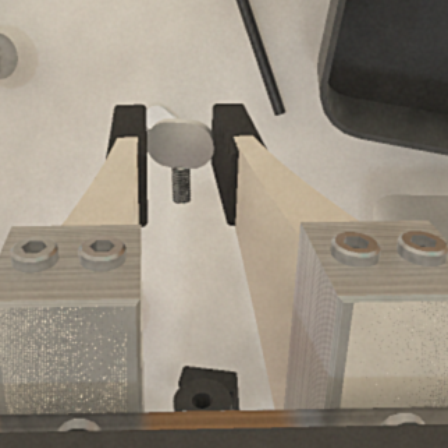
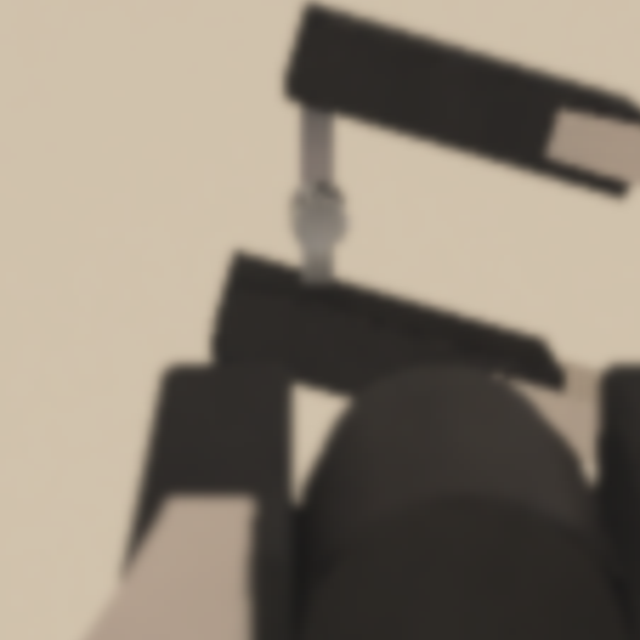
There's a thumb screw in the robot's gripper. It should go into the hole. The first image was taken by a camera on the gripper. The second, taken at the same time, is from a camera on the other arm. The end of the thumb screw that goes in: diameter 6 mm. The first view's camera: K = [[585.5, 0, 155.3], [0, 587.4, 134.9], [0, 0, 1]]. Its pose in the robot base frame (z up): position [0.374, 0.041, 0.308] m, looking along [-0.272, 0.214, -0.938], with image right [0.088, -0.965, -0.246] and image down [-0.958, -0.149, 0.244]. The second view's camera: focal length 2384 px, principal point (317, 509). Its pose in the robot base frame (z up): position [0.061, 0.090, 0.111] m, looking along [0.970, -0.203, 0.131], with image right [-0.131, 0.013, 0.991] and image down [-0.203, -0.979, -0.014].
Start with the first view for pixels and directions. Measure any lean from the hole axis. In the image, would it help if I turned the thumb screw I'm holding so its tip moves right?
Yes

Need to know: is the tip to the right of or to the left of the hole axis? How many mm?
Left, 0.4 mm

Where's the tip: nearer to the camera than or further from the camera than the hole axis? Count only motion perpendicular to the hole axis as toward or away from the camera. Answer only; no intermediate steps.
Further
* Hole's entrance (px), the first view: (202, 400)
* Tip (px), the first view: (181, 200)
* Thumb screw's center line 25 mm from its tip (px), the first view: (180, 122)
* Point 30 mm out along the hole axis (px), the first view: (195, 326)
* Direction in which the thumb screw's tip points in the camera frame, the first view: [0.03, 0.93, 0.35]
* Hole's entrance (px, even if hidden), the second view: (439, 484)
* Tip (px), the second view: (319, 225)
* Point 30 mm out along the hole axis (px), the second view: (423, 367)
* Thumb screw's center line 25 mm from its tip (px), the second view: (316, 185)
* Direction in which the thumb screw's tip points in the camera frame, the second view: [0.02, 0.30, -0.96]
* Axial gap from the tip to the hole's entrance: 69.1 mm
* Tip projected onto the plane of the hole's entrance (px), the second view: (320, 447)
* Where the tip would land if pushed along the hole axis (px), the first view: (198, 379)
